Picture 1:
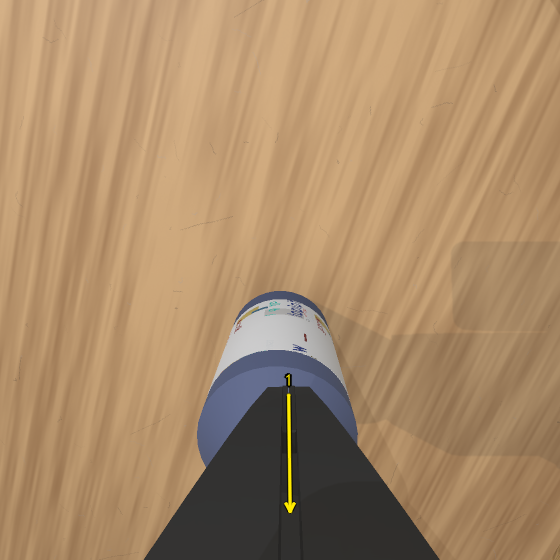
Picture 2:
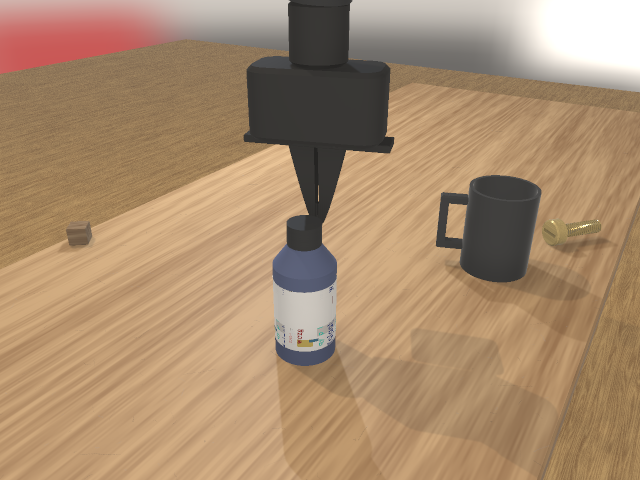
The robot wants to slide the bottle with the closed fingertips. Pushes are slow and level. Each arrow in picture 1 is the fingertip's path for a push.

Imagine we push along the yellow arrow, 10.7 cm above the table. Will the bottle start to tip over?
Yes.
